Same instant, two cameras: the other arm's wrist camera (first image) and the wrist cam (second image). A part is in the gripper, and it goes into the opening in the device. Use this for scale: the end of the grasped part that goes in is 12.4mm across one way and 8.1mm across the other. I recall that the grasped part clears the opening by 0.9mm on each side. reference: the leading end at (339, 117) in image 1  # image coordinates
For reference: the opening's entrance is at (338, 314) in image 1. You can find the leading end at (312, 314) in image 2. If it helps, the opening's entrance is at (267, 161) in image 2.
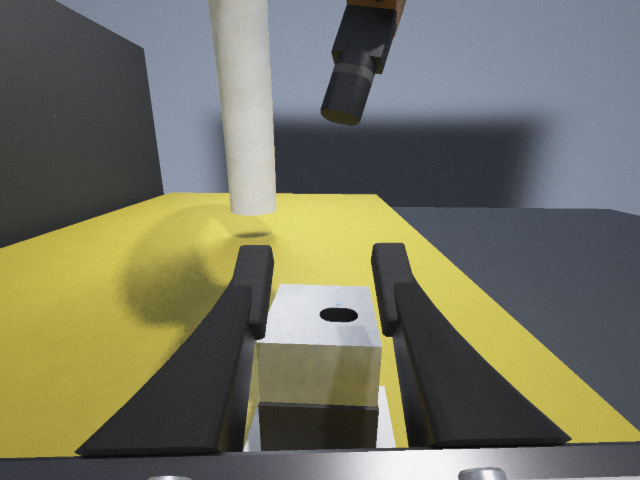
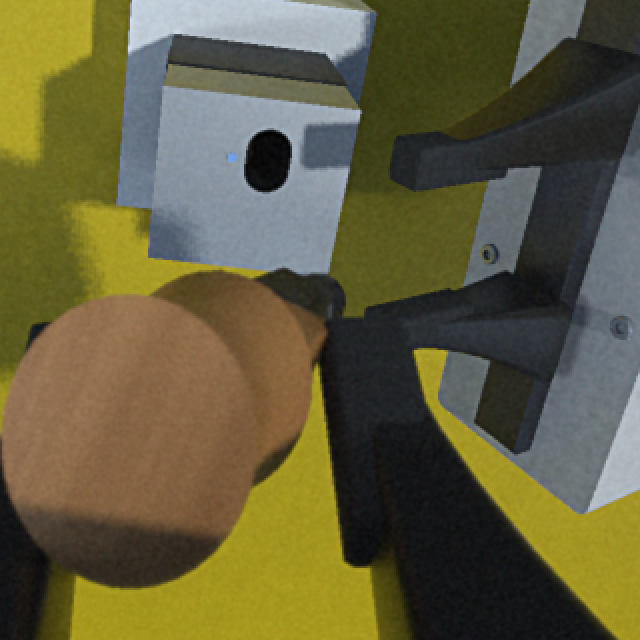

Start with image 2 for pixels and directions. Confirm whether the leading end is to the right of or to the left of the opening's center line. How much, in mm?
Right, 1.8 mm
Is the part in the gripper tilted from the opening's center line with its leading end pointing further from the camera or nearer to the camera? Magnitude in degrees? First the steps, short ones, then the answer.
Leading end at (312, 314)
50 mm back along its center line: (191, 397)
If it were straight, that would be at (375, 581)
The difference has a component of 175.3 px nearer to the camera
At about 9.19 px/mm, that's 175.3 / 9.19 = 19.1 mm
Its tail end leans asin(19.1 / 50) = 22° that way, so its leading end points further from the camera
Final answer: Further, 22°
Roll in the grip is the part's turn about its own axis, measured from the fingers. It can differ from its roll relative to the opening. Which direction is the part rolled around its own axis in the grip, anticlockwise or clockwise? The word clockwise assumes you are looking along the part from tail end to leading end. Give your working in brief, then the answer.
Across its leading end, its midline runs from (288, 302) to (336, 325)
Square in the fingers, that would run from (286, 313) to (339, 314)
So it's rolled about 24° clockwise
Final answer: Clockwise
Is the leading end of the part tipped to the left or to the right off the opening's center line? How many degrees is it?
Right, 14°
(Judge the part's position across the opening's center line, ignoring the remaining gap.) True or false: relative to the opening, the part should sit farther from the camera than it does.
False
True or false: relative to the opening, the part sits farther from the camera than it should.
True
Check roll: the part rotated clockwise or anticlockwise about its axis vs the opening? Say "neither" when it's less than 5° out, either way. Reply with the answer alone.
Clockwise
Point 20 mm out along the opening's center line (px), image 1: (340, 263)
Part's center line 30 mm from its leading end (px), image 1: (369, 25)
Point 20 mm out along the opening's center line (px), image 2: (274, 192)
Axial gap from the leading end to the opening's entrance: 66.5 mm
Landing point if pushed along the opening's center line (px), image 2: (278, 169)
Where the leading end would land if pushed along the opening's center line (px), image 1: (334, 318)
